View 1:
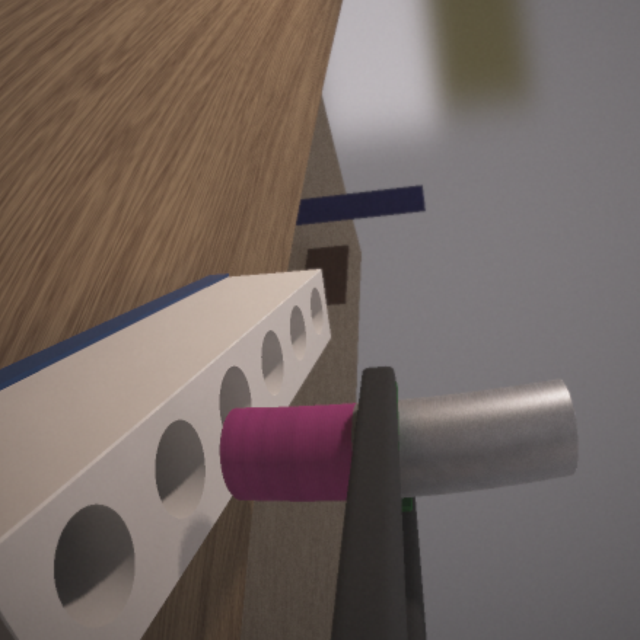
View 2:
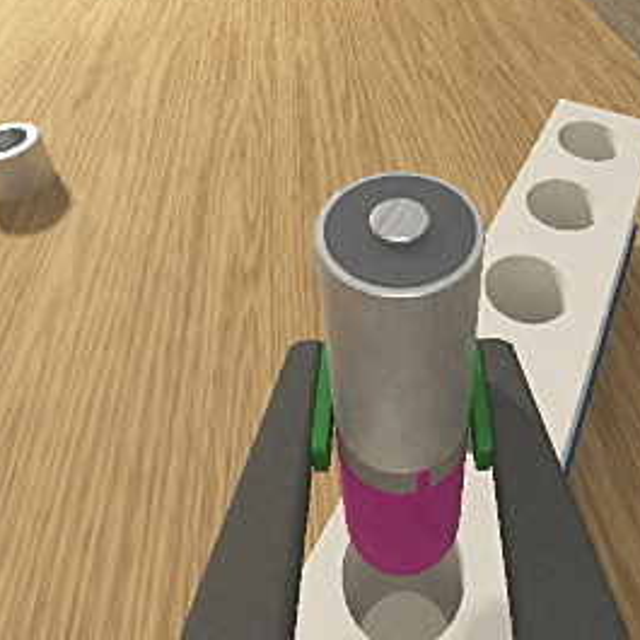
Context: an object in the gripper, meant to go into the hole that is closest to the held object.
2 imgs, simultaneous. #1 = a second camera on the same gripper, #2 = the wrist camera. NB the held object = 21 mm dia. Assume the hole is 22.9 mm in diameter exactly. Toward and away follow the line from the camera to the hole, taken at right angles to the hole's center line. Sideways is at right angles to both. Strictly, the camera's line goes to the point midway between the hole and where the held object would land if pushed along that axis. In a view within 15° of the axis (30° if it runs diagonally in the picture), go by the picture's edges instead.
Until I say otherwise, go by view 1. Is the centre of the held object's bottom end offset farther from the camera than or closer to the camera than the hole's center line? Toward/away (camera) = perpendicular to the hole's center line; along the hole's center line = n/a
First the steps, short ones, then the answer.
View 1: tip at (238, 453), hole at (182, 469)
View 2: tip at (402, 507), hole at (403, 570)
Let g be the gap along the axis, d the offset away from view 1's camera, and s the offset downward in view 1
s ≈ -4.3 mm
In view 1 it looks 12.3 mm out along the axis: 0.87 g + 0.49 d + 0.01 s = 12.3
In view 2 it looks 0.1 mm across the axis (right is positive): 0.87 d + 0.49 s = 0.1
Solving: g = 12.8 mm, d = 2.5 mm
Answer: Farther

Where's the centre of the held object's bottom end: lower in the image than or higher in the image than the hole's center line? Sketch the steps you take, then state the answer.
Tip at (238, 453), hole at (182, 469)
Gap along the axis ≈ 12.8 mm
Pushed straight in, it lands at (187, 451)
Its miss has a component of 18.4 px up in the image
Scale that way ≈ 4.28 px/mm
Offset = 18.4 / 4.28 = 4.3 mm
Answer: Higher
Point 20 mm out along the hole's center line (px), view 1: (265, 474)
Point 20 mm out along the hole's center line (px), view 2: (402, 520)
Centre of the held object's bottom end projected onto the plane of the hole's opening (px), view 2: (403, 538)
